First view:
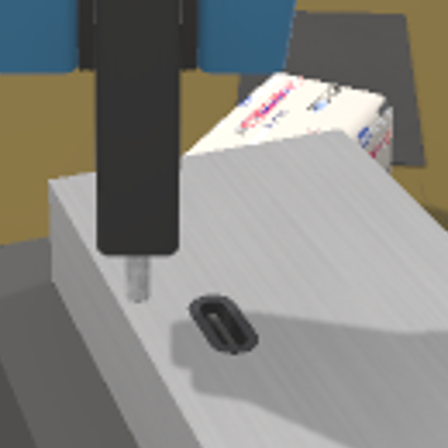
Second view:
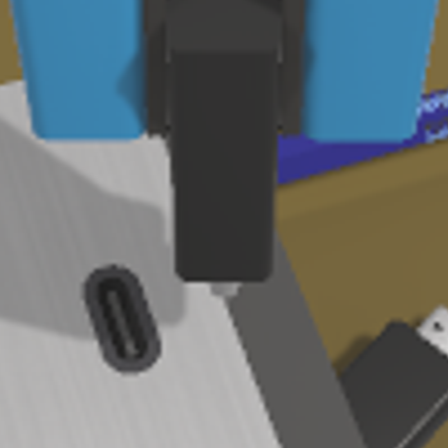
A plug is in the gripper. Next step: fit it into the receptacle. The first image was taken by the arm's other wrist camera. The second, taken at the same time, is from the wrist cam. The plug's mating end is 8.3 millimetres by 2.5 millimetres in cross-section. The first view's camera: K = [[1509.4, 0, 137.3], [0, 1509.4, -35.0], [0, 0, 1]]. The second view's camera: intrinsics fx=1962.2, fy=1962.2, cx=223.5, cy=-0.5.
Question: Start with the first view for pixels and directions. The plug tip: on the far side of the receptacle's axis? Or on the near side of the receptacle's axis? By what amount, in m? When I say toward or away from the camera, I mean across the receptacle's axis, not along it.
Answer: 0.0024 m to the near side
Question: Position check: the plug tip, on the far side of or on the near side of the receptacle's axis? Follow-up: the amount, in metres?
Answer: 0.0024 m to the near side
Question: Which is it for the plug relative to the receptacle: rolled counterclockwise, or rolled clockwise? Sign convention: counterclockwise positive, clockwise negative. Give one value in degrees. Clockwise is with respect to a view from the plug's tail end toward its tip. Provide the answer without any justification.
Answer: -19
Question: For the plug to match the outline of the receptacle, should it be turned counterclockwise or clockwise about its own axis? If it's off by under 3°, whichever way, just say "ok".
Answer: Counterclockwise
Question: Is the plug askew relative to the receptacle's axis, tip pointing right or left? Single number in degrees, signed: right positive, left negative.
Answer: -1
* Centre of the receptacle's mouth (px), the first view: (223, 323)
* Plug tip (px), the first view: (137, 280)
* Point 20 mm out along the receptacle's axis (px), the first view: (223, 155)
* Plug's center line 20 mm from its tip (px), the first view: (137, 107)
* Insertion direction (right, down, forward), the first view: [0.02, 0.93, 0.36]
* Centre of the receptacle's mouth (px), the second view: (121, 318)
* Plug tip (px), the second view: (223, 258)
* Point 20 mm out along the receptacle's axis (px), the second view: (115, 195)
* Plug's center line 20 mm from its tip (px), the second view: (223, 123)
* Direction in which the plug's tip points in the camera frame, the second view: [0.00, 0.63, 0.78]
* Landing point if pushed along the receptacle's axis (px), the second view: (222, 297)
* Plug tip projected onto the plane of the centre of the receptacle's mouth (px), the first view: (138, 337)
